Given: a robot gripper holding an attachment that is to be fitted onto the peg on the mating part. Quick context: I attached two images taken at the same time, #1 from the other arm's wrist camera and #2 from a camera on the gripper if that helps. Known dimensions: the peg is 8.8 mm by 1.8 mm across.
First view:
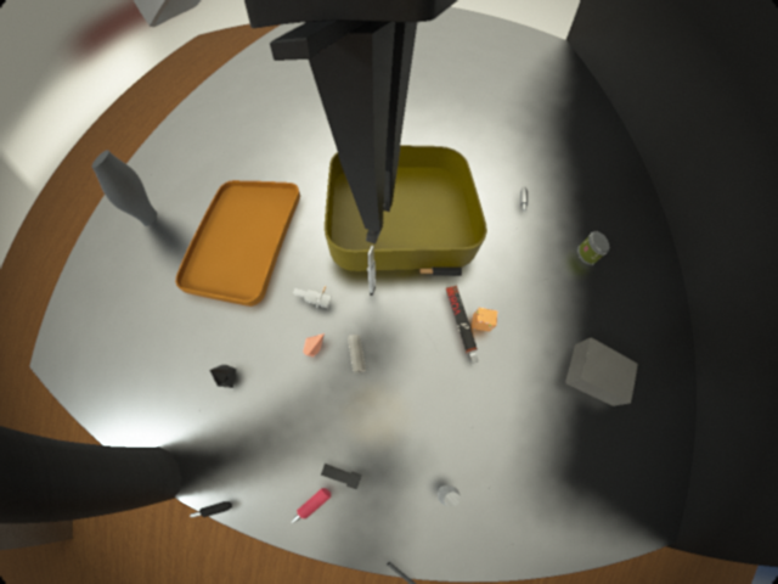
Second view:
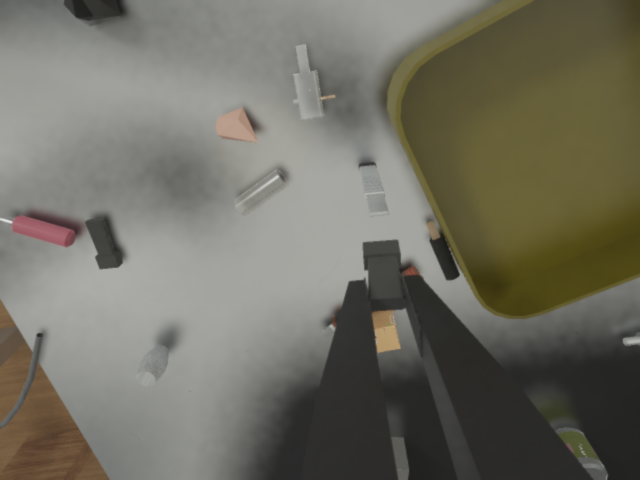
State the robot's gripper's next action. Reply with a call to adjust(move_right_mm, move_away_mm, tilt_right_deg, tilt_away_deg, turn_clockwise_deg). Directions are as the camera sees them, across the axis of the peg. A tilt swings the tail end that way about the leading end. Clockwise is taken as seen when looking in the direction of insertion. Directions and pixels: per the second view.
adjust(2.8, -3.5, 3, -6, 0)
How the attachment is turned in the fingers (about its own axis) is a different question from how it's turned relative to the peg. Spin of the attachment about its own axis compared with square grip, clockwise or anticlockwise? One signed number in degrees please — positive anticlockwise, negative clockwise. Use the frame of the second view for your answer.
0
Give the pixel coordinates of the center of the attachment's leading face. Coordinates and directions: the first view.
(374, 234)
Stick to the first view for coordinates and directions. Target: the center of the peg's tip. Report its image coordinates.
(370, 250)
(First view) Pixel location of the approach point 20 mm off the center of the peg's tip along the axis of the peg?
(370, 236)
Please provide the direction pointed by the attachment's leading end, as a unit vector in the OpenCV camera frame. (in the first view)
[-0.13, 0.32, 0.94]
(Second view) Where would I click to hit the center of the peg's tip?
(379, 214)
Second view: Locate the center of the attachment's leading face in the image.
(380, 247)
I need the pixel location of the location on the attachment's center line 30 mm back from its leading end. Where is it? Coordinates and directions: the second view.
(386, 294)
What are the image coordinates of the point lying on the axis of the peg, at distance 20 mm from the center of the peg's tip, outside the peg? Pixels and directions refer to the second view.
(383, 231)
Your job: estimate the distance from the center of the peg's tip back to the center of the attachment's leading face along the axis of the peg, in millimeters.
26.8 mm
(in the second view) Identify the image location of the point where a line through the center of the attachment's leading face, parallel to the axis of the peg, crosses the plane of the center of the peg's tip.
(375, 222)
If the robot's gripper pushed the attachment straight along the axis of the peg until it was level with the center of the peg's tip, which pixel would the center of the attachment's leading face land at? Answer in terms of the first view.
(374, 253)
